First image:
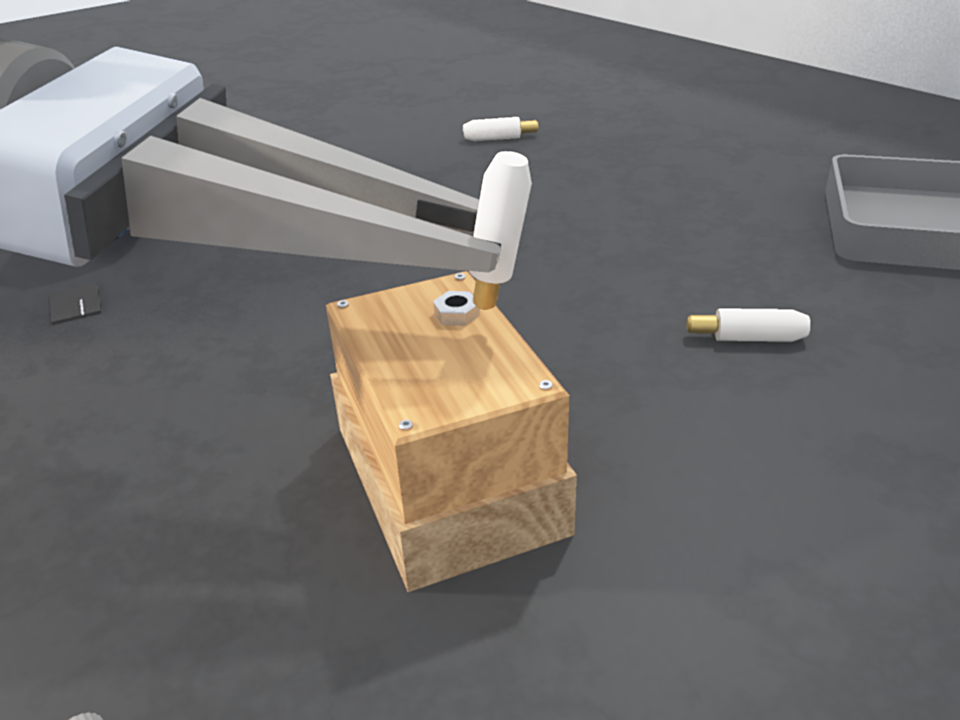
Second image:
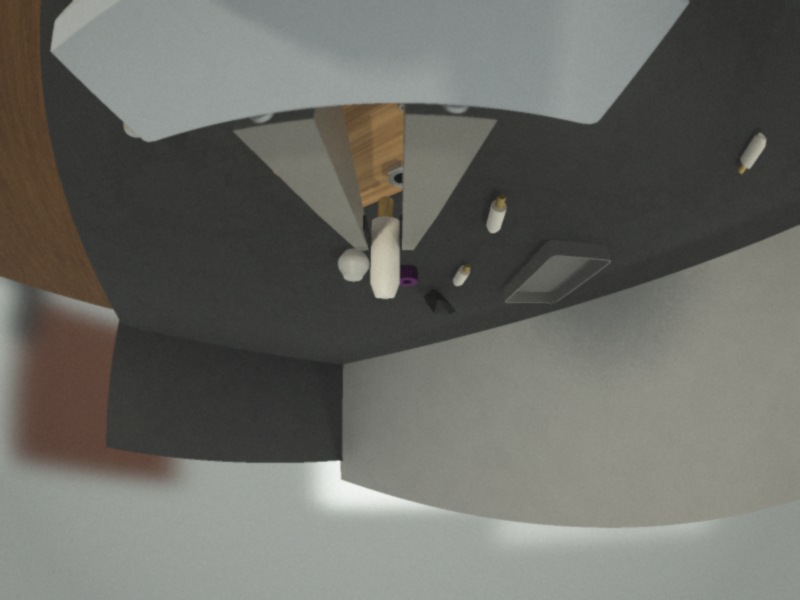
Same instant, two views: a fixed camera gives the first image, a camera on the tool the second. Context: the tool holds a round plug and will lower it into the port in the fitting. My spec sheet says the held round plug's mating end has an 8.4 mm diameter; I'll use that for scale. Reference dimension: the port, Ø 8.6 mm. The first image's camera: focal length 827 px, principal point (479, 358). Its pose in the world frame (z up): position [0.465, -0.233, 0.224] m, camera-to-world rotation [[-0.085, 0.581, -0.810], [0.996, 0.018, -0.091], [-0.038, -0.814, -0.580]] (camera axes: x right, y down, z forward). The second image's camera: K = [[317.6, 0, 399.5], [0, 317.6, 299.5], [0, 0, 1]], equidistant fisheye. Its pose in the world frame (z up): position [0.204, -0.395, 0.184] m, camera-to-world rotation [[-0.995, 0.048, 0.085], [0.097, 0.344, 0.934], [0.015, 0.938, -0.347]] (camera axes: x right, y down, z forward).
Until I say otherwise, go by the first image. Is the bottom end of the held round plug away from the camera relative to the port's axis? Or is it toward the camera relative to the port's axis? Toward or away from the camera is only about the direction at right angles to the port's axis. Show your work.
The first image: leading end at (483, 305), port at (456, 301)
The second image: leading end at (386, 199), port at (401, 178)
Let g be the gap along the axis, d the offset away from the first image's camera, and s the offset to the right in the first image
s ≈ 9.6 mm
In the first image it looks -1.8 mm out along the axis: 0.85 g + 0.52 d - 0.01 s = -1.8
In the second image it looks -8.9 mm across the axis (right is positive): 0.98 d + 0.2 s = -8.9
Solving: g = 4.7 mm, d = -11.0 mm
=> Toward

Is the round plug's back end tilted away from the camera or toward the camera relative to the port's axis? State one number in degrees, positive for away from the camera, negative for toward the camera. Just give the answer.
-3

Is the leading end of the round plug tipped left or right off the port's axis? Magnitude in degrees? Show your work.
Leading end at (483, 305)
50 mm back along its center line: (509, 172)
If it were straight, that would be at (478, 167)
The difference has a component of 30.7 px right
At about 3.24 px/mm, that's 30.7 / 3.24 = 9.5 mm
Its back end leans asin(9.5 / 50) = 11° that way, so its leading end points left
=> Left, 11°

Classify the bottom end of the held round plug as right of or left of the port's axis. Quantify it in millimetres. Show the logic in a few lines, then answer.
Leading end at (483, 305), port at (456, 301)
Gap along the axis ≈ 4.7 mm
Pushed straight in, it lands at (484, 316)
Its miss has a component of 27.1 px right
Scale that way ≈ 2.83 px/mm
Offset = 27.1 / 2.83 = 9.6 mm
=> Right, 9.6 mm
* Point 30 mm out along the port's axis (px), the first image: (451, 225)
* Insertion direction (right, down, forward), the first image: [0.04, 0.81, 0.58]
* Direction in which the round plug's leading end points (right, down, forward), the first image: [-0.15, 0.77, 0.61]
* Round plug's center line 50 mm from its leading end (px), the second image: (384, 287)
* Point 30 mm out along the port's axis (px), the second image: (402, 224)
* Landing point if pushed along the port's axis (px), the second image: (386, 192)
